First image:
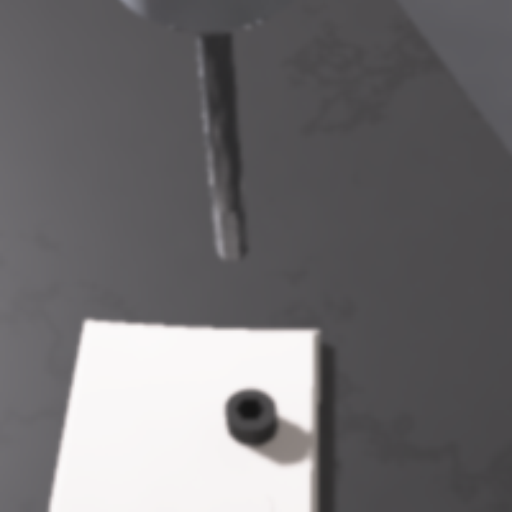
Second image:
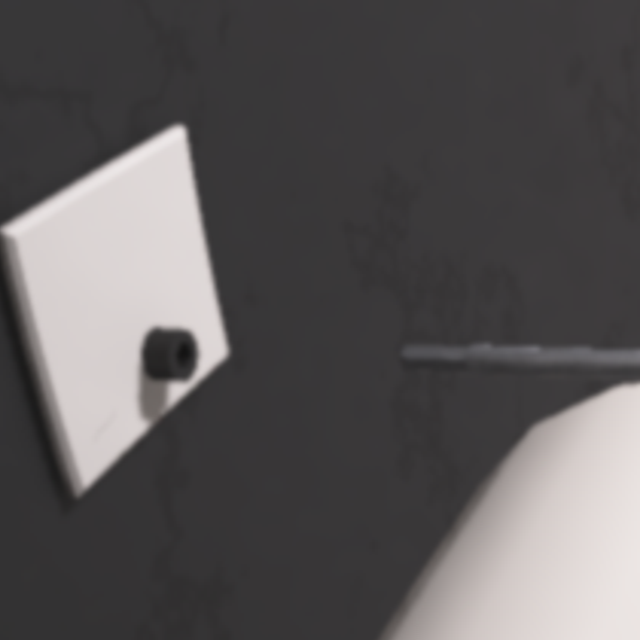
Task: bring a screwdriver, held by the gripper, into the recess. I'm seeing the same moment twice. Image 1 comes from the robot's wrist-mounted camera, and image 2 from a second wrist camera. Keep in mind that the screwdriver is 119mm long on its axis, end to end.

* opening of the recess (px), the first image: [250, 409]
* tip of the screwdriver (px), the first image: [232, 252]
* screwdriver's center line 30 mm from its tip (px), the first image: [218, 81]
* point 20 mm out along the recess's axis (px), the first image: [242, 340]
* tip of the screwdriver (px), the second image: [405, 357]
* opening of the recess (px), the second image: [184, 355]
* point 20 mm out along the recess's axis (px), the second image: [295, 364]
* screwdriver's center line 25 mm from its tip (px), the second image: [575, 363]
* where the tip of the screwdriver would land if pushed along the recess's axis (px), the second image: [194, 343]
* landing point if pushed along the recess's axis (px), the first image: [247, 392]
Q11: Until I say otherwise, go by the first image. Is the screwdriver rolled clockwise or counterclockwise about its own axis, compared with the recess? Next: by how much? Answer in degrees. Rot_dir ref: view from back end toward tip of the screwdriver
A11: Can't tell exactly from this view: somewhere between 25° clockwise and 4° counterclockwise. I'd look again from closer, or from another side.
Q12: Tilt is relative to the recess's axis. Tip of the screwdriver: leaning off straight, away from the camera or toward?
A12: Toward
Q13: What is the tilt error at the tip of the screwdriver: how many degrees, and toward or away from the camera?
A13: 2° toward the camera
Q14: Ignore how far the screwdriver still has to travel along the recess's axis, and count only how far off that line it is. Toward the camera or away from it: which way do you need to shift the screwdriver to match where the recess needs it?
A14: Toward
